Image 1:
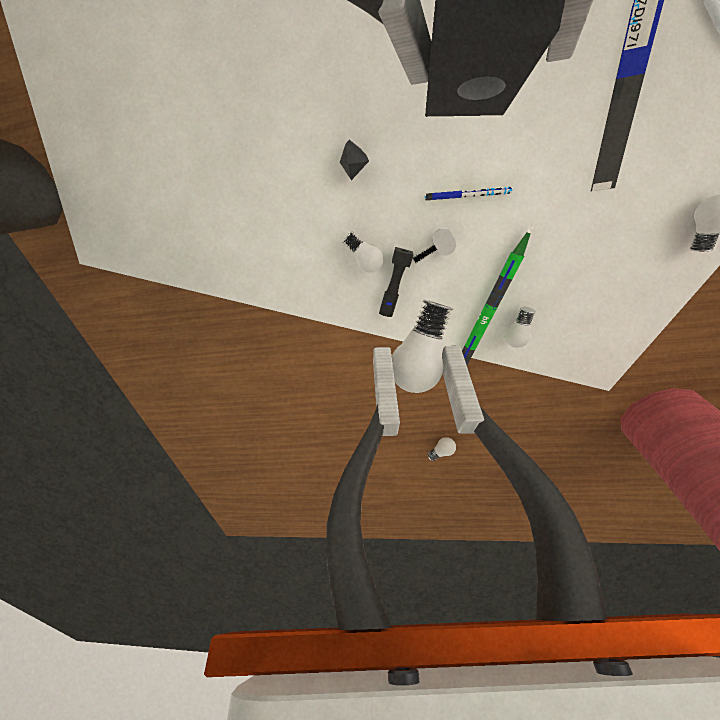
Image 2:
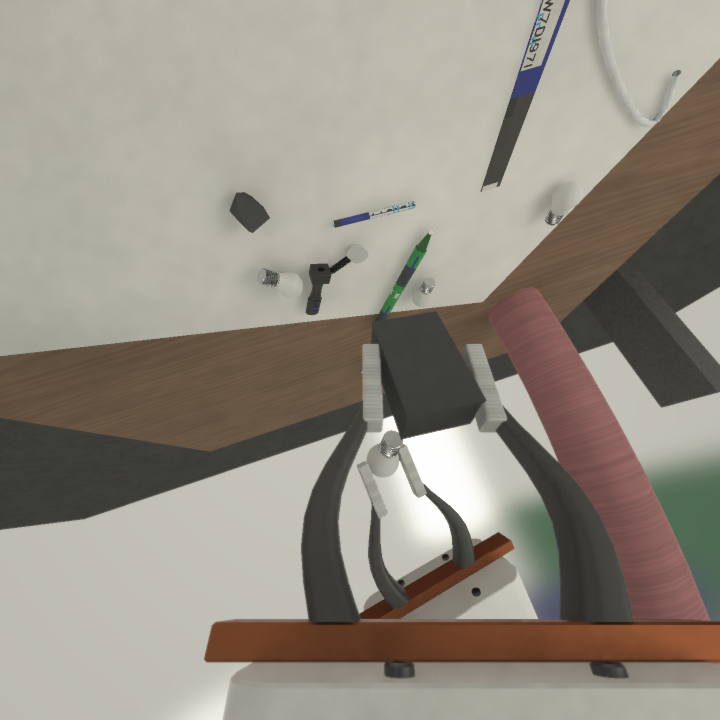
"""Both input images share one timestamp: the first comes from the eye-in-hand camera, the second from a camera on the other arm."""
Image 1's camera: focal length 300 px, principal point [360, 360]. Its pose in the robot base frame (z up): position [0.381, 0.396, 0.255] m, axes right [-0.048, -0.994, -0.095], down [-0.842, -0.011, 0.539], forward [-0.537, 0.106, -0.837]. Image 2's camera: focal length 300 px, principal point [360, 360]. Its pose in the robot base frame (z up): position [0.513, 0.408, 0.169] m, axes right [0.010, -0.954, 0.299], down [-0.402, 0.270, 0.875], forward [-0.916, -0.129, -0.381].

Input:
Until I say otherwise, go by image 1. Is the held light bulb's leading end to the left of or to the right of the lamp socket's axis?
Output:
left

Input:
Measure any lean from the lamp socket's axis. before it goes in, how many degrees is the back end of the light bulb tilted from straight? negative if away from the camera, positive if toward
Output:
+8°

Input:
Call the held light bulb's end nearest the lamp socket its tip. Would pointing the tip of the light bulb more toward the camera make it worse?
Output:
No

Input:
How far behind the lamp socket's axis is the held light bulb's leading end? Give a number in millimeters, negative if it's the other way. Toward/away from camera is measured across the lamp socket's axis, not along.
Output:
+1.1

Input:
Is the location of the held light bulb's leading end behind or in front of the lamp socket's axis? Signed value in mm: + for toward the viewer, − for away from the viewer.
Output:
-1.1

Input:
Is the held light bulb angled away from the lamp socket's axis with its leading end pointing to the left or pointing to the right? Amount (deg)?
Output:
12° right

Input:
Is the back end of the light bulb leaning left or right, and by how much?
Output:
Left, 12°
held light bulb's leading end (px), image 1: [438, 303]
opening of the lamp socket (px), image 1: [480, 89]
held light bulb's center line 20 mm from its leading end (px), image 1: [420, 354]
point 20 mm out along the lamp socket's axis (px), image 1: [469, 169]
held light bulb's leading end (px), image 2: [393, 438]
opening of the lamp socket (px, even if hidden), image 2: [418, 378]
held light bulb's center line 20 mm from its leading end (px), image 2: [384, 456]
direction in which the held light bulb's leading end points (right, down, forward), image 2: [0.20, -0.72, -0.67]
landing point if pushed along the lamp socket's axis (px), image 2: [408, 377]
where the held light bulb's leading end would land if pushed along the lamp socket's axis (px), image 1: [465, 92]
